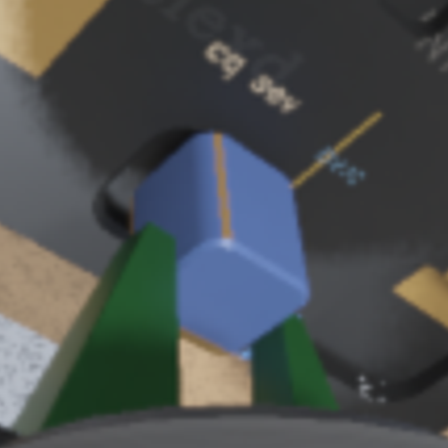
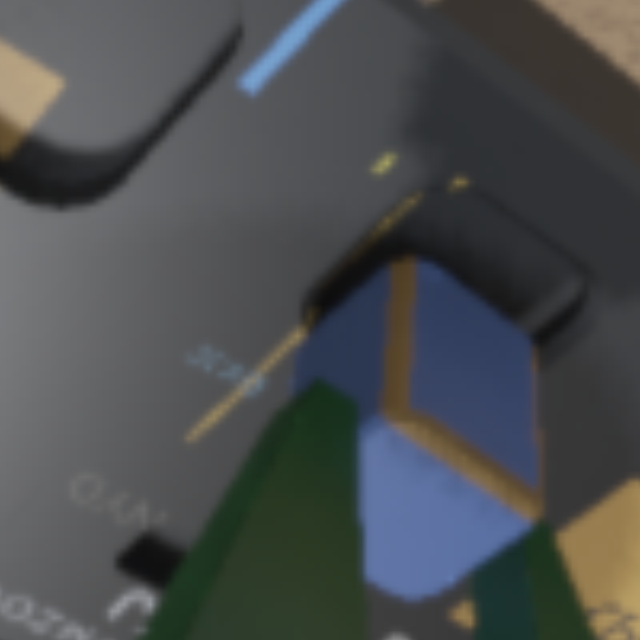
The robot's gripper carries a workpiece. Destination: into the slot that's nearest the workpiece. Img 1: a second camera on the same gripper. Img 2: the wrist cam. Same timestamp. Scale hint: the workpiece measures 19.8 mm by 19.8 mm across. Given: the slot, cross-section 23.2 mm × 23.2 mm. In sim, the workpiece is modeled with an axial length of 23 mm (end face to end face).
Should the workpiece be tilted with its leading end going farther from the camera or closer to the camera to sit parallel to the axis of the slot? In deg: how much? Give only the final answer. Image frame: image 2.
2.1° closer
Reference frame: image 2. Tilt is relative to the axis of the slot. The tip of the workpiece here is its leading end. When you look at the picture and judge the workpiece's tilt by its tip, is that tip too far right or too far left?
The tip is too far right.
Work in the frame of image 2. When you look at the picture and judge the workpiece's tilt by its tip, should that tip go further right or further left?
The tip should go further left.
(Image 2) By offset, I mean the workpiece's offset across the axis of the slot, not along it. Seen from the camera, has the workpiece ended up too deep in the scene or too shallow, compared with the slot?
Too deep
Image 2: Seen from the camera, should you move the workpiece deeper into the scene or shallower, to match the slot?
Shallower
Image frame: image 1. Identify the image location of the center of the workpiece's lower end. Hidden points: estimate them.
(211, 190)
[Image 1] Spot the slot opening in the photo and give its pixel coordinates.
(188, 205)
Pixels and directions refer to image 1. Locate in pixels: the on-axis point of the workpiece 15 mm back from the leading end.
(217, 260)
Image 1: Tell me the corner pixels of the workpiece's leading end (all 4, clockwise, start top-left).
(129, 196), (208, 126), (294, 185), (215, 247)
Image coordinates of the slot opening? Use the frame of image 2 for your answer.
(451, 309)
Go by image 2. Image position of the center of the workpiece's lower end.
(415, 352)
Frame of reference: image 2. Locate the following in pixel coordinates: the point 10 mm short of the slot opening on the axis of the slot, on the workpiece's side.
(455, 375)
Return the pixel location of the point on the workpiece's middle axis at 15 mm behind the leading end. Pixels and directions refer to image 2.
(411, 451)
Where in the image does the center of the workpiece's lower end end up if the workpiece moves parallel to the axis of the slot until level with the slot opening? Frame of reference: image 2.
(415, 342)
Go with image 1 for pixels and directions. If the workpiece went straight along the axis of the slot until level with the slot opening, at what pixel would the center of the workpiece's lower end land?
(211, 184)
